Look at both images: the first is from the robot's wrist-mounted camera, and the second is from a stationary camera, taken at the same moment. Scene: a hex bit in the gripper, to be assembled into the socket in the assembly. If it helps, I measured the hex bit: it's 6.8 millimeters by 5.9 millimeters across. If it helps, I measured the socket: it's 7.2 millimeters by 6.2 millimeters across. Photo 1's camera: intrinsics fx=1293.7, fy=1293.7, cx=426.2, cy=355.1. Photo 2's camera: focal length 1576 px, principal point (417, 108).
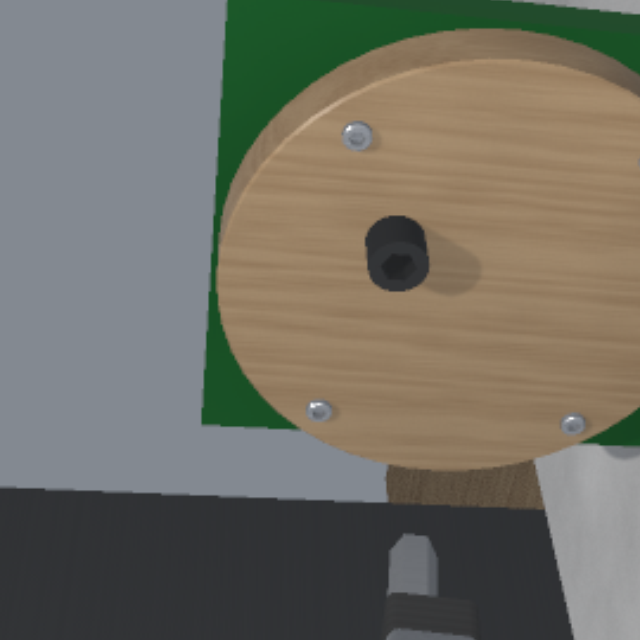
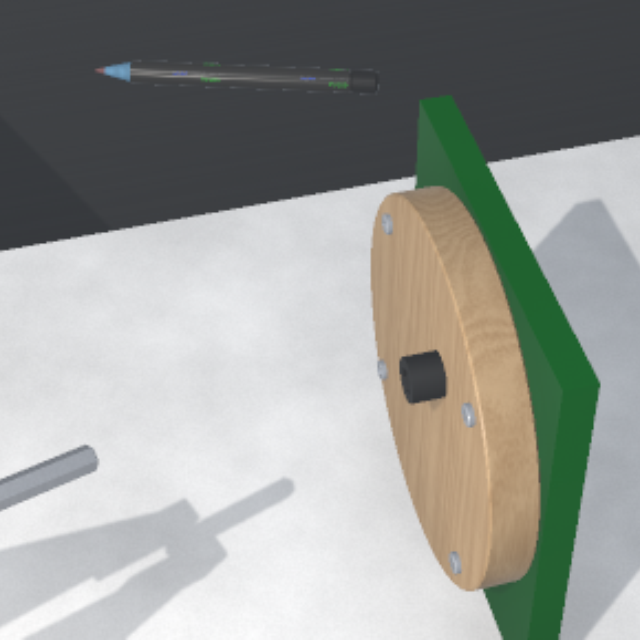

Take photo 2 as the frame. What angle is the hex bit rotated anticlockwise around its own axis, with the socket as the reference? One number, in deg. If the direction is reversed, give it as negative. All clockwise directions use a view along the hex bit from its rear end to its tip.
0
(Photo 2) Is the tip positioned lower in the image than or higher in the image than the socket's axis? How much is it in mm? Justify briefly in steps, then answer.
Tip at (92, 456), socket at (406, 380)
Gap along the axis ≈ 80.4 mm
Pushed straight in, it lands at (415, 390)
Its miss has a component of 11.2 px toward the bottom of the picture
Scale that way ≈ 4.02 px/mm
Offset = 11.2 / 4.02 = 2.8 mm
Final answer: lower, 2.8 mm
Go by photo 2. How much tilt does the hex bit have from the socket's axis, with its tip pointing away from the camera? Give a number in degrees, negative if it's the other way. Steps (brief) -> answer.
If it were straight, the hex bit would be seen about 89° from end-on
It's seen about 69° from end-on
Its rear end leans 89 - 69 = 20° nearer to the camera, so its tip points further from the camera
Final answer: 20
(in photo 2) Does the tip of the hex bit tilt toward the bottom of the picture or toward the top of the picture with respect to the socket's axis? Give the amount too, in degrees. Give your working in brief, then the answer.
Tip at (92, 456)
20 mm back along its center line: (14, 489)
If it were straight, that would be at (6, 474)
The difference has a component of 15.8 px toward the bottom of the picture
At about 4.39 px/mm, that's 15.8 / 4.39 = 3.6 mm
Its rear end leans asin(3.6 / 20) = 10° that way, so its tip points toward the top of the picture
Final answer: up, 10°
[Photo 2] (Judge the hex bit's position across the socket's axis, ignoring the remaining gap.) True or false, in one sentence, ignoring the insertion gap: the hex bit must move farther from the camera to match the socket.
True, it must move farther from the camera.
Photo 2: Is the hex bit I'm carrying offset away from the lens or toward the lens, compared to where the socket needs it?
It's offset toward the lens.
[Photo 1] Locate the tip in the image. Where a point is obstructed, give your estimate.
(413, 552)
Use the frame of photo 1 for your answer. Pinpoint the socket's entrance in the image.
(398, 267)
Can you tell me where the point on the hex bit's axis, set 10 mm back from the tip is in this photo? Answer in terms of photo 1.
(412, 585)
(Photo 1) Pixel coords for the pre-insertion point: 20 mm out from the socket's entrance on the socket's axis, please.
(406, 331)
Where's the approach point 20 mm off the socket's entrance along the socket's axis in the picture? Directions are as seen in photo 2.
(330, 396)
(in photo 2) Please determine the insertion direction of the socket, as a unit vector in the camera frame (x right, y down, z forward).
[0.96, -0.15, 0.25]
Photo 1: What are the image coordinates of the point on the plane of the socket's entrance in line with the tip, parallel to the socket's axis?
(378, 232)
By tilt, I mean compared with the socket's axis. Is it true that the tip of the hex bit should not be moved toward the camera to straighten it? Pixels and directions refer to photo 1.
No
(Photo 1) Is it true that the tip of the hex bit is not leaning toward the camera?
Yes
